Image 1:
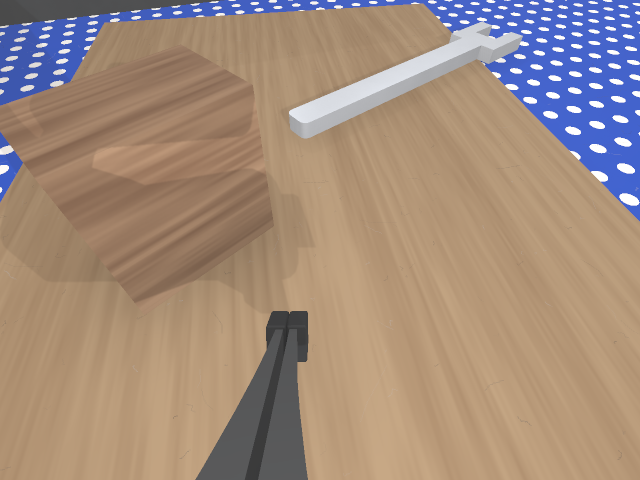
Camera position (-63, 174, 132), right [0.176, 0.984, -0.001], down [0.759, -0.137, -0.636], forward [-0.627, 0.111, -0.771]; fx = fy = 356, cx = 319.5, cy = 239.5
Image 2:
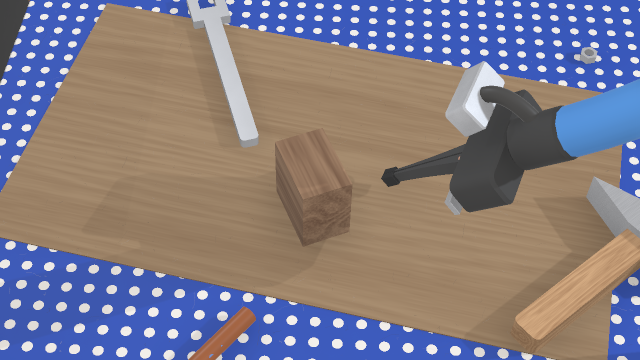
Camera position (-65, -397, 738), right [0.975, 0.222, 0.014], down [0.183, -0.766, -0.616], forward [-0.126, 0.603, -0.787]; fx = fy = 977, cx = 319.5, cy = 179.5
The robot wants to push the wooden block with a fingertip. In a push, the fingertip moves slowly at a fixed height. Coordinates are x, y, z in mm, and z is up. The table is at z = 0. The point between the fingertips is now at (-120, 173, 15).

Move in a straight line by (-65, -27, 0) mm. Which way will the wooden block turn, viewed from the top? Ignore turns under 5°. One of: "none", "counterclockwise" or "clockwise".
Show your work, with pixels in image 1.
The push goes from (289, 327) to (214, 207).
In image 1, it goes mostly up.
The center of mass is at (162, 181). Projected to the push's height, it's at (178, 216).
The push's line passes right of the center of mass.
Pushing up, right of the center of mass, turns it counterclockwise.
Answer: counterclockwise
